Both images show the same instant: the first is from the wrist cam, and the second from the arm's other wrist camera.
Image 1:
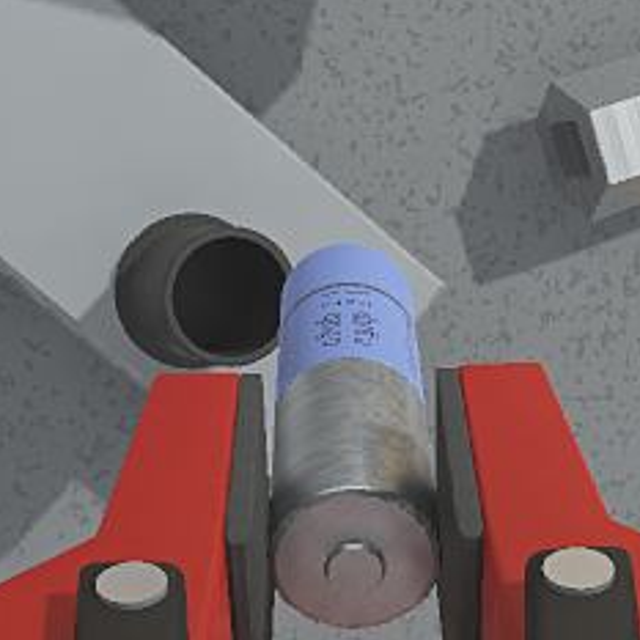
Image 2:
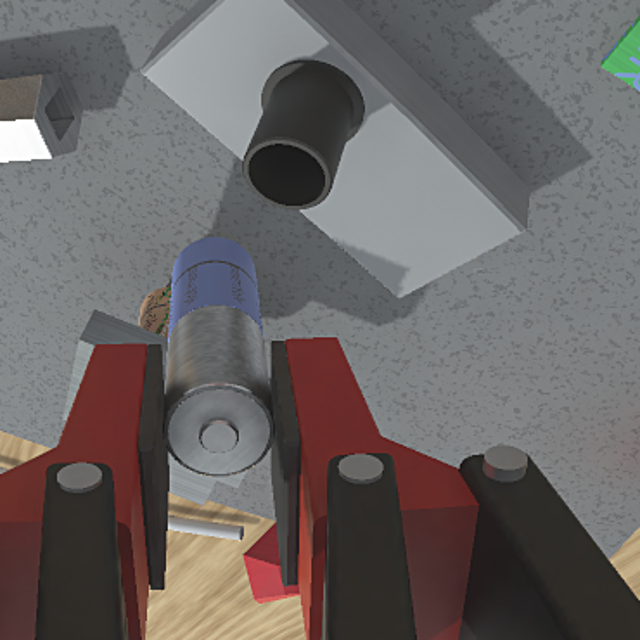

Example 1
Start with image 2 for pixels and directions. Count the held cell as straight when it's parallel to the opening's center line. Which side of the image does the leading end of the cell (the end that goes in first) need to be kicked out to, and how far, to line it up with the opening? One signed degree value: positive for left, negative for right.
-10°

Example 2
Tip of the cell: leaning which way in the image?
Left

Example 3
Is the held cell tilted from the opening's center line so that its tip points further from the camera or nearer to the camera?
Further

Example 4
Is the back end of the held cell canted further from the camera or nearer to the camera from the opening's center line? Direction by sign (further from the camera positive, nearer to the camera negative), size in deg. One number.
-27

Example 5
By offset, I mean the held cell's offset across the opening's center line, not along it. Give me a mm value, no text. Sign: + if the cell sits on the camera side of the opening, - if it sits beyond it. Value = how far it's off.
-2

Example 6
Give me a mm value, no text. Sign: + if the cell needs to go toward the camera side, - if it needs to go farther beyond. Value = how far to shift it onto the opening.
2
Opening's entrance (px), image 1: (231, 296)
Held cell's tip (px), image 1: (346, 302)
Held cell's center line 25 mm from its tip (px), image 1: (349, 413)
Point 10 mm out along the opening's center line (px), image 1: (251, 299)
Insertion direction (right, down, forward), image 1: [-0.30, 0.02, 0.95]
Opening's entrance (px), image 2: (286, 175)
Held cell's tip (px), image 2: (213, 274)
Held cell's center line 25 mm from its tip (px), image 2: (216, 342)
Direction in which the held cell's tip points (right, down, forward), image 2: [-0.01, -0.37, 0.93]
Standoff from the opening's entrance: 29 mm
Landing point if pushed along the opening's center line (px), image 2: (256, 171)
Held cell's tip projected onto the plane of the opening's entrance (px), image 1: (276, 293)

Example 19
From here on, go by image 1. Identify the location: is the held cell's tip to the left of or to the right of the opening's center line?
Right

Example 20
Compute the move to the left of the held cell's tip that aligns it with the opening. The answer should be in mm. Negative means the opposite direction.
6

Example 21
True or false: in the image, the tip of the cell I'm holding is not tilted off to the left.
True

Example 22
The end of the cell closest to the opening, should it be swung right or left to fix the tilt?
It should be swung left.
